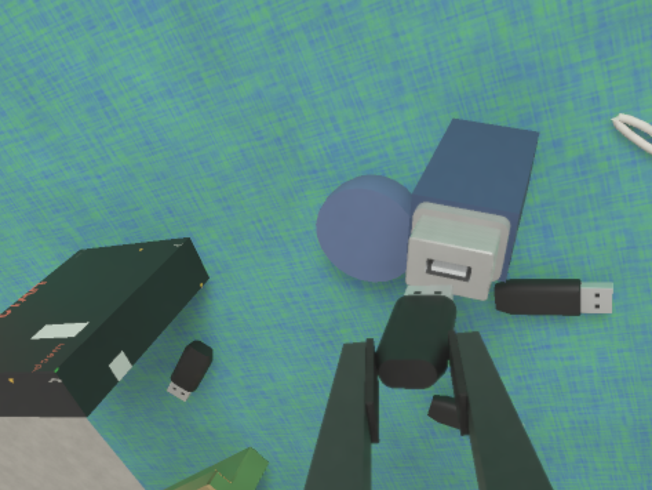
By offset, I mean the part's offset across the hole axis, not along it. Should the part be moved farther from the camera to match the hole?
No

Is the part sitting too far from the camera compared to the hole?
Yes

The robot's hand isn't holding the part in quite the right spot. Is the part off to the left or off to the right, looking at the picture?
It's off to the left.

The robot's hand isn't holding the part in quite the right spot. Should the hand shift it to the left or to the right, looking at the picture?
It should shift it to the right.

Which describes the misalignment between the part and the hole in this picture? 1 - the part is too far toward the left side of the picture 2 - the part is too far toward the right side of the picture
1

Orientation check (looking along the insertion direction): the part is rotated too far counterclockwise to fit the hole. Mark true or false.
True

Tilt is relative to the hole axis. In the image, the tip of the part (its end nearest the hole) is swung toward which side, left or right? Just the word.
left

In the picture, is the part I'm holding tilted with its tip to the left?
Yes

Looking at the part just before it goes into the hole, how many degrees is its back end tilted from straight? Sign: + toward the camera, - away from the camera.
+15.4°

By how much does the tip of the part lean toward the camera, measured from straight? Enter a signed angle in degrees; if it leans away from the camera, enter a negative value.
-15.4°
